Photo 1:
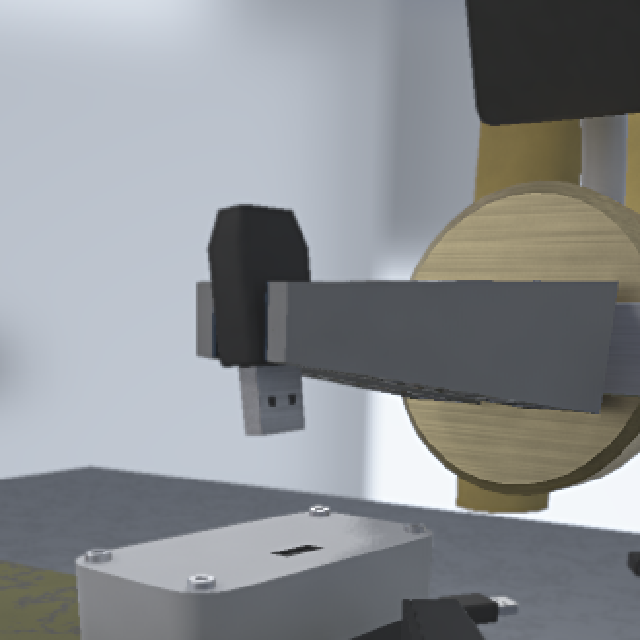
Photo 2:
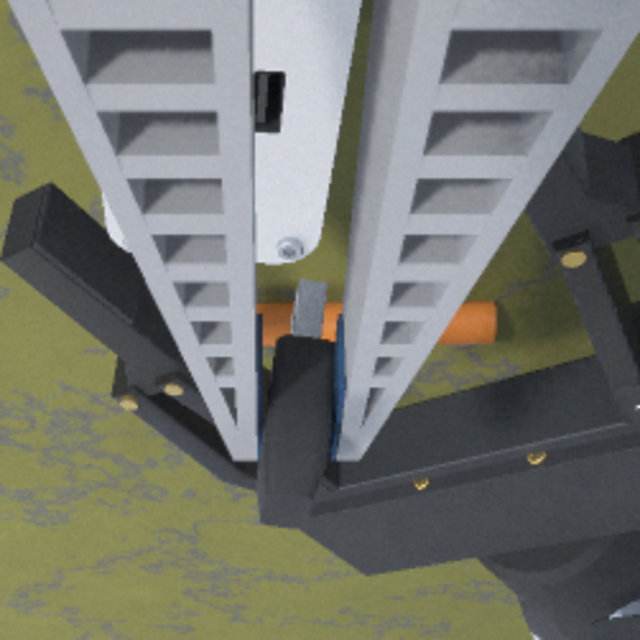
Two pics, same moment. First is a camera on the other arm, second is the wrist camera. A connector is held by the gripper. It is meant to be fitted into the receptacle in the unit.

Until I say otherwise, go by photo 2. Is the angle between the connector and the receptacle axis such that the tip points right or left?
Right
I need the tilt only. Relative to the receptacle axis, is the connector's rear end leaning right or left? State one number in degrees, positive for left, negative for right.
6
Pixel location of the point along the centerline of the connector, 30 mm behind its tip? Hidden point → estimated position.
[290, 468]
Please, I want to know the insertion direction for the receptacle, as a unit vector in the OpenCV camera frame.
[0.01, -0.91, 0.42]
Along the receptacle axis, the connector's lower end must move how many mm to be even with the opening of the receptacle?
26 mm
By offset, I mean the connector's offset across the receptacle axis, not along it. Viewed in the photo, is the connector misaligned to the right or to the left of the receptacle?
Right
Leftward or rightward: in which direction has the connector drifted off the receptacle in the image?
Rightward
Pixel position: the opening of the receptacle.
[267, 103]
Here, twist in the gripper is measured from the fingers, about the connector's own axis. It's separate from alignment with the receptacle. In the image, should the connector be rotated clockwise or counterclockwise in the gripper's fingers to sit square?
counterclockwise
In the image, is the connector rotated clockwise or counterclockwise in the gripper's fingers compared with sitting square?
clockwise
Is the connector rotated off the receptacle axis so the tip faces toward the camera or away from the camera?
Toward
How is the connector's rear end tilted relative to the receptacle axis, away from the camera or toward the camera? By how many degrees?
Away, 2 degrees
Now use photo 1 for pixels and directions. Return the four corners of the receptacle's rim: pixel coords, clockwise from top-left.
[269, 553], [307, 544], [325, 547], [287, 557]
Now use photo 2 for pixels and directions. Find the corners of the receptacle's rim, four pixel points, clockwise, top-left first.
[254, 70], [286, 72], [280, 134], [250, 132]
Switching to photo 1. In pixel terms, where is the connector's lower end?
[276, 432]
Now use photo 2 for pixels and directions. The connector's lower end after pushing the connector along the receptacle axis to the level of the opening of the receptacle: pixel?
[307, 178]
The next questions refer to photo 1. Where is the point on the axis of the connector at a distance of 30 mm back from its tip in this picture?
[260, 255]
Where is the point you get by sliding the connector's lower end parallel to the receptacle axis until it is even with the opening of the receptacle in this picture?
[275, 570]
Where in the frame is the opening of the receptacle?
[297, 550]
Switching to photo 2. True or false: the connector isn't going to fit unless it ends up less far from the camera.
True
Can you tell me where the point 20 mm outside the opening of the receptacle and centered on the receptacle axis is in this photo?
[266, 201]
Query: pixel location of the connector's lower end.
[308, 301]
